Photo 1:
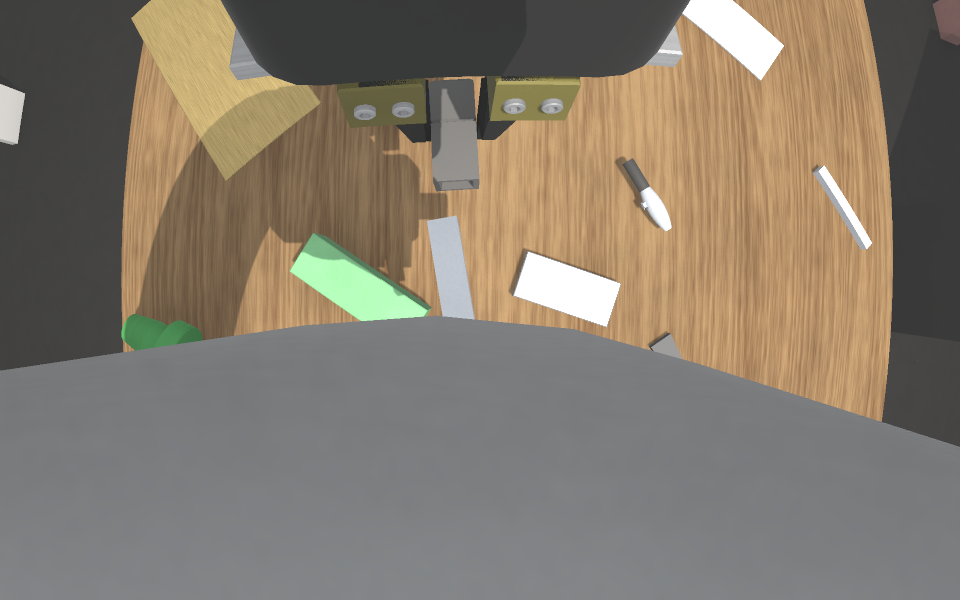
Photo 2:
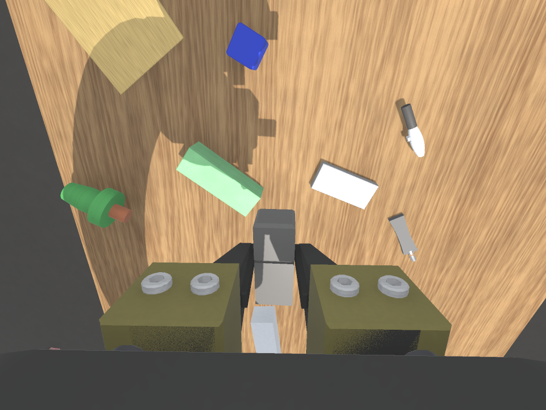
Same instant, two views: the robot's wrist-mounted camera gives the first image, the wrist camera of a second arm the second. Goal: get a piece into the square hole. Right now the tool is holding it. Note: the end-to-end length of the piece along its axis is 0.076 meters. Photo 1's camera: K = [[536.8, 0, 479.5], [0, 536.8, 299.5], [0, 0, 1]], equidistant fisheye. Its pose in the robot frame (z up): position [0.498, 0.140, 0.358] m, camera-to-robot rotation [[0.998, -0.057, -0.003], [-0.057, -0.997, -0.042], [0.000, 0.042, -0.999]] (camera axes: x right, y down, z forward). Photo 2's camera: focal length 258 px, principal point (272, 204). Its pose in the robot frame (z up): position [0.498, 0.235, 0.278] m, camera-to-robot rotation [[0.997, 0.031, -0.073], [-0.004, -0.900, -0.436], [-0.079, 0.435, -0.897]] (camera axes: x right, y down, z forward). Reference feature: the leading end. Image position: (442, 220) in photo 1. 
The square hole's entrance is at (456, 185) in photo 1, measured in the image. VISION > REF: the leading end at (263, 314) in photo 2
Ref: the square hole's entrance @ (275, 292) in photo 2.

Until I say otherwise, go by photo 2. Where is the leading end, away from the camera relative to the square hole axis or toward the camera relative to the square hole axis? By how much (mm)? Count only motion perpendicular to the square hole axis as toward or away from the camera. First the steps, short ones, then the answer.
Photo 2: leading end at (263, 314), square hole at (275, 292)
Photo 1: leading end at (442, 220), square hole at (456, 185)
Let g be the gap along the axis, d the offset away from photo 2's camera, and s the offset to the right in photo 2
s ≈ -4.4 mm
In photo 2 it looks 7.9 mm out along the axis: 0.75 g - 0.66 d - 0.02 s = 7.9
In photo 1 it looks 9.6 mm out along the axis: 0.97 g + 0.22 d + 0.01 s = 9.6
Solving: g = 10.0 mm, d = -0.4 mm
Final answer: toward, 0.4 mm

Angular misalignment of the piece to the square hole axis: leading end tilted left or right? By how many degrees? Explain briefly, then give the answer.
Leading end at (263, 314)
10 mm back along its center line: (266, 334)
If it were straight, that would be at (263, 333)
The difference has a component of 2.8 px right
At about 2.58 px/mm, that's 2.8 / 2.58 = 1.1 mm
Its rear end leans asin(1.1 / 10) = 6° that way, so its leading end points left
Final answer: left, 6°
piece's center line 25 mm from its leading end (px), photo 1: (457, 309)
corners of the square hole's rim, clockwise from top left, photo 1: (440, 182), (472, 180), (472, 187), (442, 189)
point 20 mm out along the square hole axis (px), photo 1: (460, 255)
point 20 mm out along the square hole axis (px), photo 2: (274, 332)
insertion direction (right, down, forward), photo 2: [0.00, -0.92, -0.39]
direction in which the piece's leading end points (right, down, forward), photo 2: [-0.11, -0.93, -0.36]
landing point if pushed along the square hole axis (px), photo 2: (262, 293)
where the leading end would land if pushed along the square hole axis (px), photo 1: (441, 185)

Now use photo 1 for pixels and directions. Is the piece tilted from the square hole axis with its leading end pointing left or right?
left

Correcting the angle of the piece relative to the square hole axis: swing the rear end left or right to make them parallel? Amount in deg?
left, 6°

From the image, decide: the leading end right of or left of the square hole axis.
left

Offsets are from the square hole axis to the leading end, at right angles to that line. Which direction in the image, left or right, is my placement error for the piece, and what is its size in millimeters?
Left, 4.4 mm
